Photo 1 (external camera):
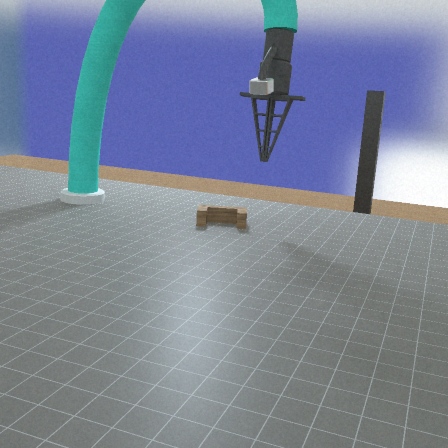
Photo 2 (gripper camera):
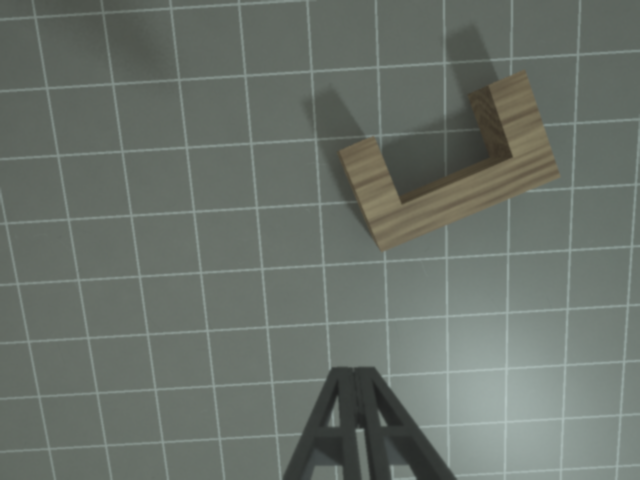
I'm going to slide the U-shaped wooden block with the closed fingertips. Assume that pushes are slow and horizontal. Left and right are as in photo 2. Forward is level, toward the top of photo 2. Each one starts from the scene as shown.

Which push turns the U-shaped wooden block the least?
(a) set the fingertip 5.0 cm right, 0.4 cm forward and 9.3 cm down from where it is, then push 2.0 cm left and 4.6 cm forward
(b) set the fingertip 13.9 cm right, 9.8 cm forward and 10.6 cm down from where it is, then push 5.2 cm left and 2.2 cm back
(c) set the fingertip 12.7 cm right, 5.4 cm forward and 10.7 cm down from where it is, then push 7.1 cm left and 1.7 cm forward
(b)

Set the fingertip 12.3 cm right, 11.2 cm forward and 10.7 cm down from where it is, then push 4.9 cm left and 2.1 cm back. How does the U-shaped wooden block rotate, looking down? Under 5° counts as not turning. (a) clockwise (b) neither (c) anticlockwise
c

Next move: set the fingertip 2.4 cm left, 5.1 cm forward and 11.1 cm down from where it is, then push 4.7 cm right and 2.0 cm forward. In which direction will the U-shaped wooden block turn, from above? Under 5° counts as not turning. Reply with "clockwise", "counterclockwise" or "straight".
clockwise

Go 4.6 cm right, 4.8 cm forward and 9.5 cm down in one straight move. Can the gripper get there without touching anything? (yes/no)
no

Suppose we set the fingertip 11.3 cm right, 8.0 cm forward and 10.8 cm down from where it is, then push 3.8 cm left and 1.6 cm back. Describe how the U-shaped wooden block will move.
It slides along with almost no turn.

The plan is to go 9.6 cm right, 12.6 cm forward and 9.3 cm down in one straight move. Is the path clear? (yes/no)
yes

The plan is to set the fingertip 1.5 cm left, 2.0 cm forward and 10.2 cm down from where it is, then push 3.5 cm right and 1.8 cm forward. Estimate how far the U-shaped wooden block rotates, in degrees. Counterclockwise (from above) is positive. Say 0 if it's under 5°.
0

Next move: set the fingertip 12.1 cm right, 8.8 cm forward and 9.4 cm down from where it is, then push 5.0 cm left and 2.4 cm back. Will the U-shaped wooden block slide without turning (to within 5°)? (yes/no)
yes

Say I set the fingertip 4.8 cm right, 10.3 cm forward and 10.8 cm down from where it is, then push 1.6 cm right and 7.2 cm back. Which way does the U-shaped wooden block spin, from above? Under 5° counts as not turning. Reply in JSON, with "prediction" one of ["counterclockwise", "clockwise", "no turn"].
{"prediction": "clockwise"}

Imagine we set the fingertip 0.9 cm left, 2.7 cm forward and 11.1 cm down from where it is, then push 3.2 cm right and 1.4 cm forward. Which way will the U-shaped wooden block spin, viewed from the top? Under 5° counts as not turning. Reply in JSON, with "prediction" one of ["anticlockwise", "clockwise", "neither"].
{"prediction": "neither"}

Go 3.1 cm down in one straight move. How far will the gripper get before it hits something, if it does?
All the way
